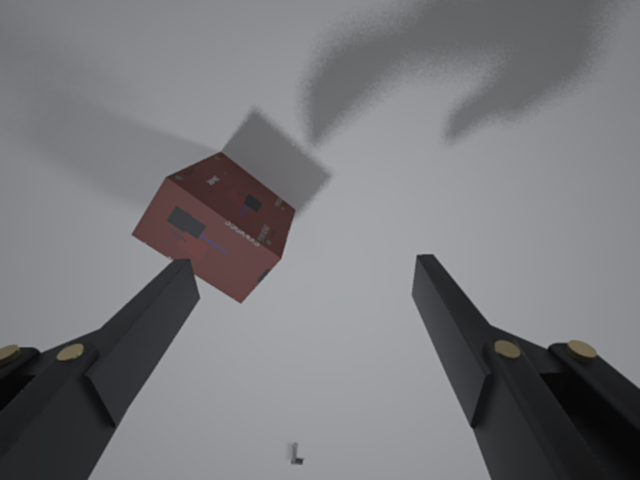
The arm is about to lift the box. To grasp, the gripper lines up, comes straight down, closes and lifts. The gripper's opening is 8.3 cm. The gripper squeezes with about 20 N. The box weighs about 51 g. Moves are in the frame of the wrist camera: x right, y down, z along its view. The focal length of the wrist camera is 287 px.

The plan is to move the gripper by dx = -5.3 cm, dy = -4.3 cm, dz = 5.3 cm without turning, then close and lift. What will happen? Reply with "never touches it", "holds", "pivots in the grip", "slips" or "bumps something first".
slips

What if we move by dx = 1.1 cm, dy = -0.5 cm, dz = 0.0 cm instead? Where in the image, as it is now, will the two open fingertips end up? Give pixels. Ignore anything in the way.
(225, 267) and (444, 263)
